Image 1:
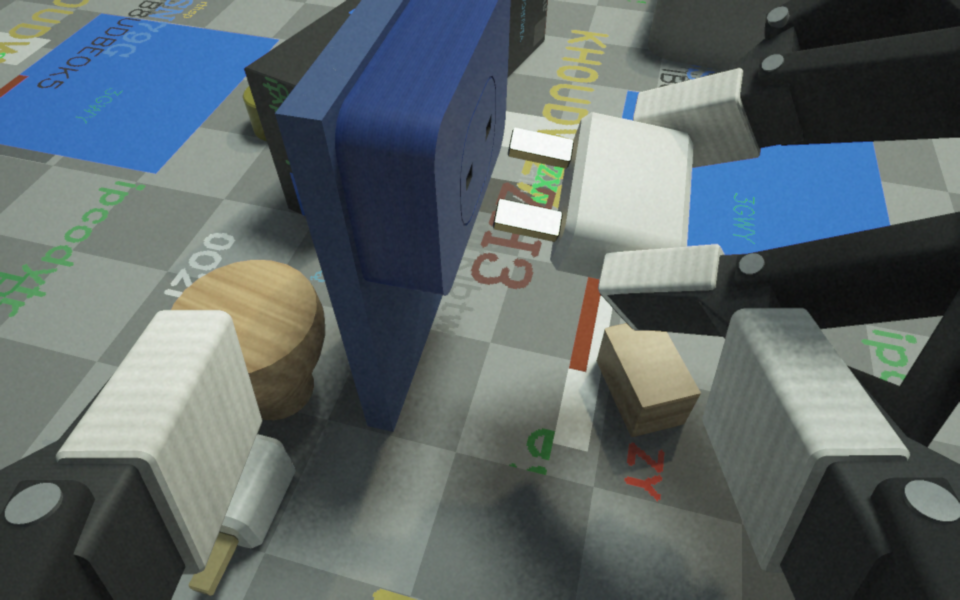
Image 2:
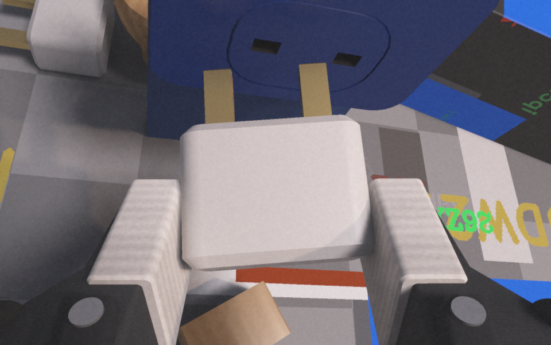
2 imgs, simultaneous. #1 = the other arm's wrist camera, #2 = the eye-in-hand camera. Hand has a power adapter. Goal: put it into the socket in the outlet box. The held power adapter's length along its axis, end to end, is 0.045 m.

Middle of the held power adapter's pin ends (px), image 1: (502, 177)
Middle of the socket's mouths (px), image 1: (479, 151)
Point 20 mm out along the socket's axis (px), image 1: (552, 162)
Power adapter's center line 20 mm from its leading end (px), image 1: (579, 193)
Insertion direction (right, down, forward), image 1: [-0.97, -0.18, 0.15]
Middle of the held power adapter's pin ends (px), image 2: (264, 69)
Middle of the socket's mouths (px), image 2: (307, 53)
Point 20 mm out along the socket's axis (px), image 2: (312, 121)
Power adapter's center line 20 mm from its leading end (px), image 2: (271, 150)
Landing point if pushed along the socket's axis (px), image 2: (264, 38)
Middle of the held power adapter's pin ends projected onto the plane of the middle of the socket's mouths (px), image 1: (468, 171)
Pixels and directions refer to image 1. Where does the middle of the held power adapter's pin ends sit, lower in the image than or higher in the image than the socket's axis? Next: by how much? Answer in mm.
5.6 mm lower
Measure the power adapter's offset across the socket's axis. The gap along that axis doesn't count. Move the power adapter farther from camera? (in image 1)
Yes
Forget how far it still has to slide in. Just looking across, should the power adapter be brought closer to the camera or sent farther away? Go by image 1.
farther away
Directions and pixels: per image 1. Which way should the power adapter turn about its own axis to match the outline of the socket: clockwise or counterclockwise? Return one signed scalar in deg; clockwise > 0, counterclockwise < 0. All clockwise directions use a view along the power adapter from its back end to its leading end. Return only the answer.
16.0
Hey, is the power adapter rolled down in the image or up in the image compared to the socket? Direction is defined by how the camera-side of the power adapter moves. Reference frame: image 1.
Down
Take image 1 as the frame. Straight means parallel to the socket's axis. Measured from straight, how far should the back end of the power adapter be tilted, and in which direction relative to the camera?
8.9°, toward the camera
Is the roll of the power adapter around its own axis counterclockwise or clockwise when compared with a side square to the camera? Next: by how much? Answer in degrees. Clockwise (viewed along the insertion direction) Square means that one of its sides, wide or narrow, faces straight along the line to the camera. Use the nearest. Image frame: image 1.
33.6° clockwise
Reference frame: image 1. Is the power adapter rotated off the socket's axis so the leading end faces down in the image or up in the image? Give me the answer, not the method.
Up
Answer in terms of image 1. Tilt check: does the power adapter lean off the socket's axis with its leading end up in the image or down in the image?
Up
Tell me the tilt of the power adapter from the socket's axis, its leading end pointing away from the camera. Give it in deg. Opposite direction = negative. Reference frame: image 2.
-9.2
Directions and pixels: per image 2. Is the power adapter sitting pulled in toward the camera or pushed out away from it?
Pulled in toward the camera, 6.4 mm.
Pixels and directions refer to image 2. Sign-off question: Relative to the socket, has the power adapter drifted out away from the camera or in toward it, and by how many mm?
In toward the camera, 6.4 mm
